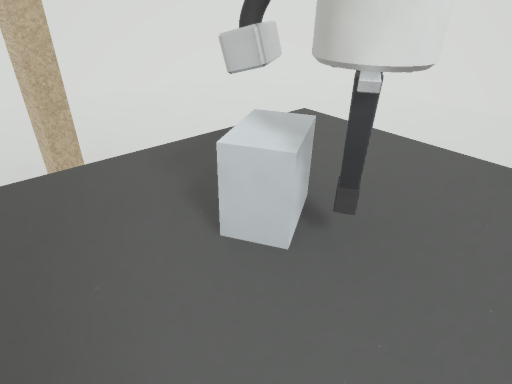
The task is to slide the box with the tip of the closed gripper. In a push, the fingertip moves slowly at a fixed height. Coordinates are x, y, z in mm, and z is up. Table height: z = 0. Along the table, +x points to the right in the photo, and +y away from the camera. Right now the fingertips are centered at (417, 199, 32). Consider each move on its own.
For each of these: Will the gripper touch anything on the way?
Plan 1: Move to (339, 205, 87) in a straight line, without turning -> Yes.
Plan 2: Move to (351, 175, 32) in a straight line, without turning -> Yes.
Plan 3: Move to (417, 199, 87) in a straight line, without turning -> No.
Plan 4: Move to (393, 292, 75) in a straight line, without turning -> Yes.
